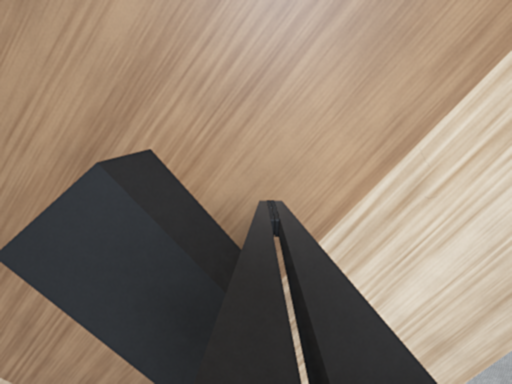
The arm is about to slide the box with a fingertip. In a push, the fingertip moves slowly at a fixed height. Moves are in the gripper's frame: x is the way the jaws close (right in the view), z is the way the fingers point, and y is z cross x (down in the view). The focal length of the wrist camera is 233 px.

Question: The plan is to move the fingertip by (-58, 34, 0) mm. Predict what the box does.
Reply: It slides along with almost no turn.
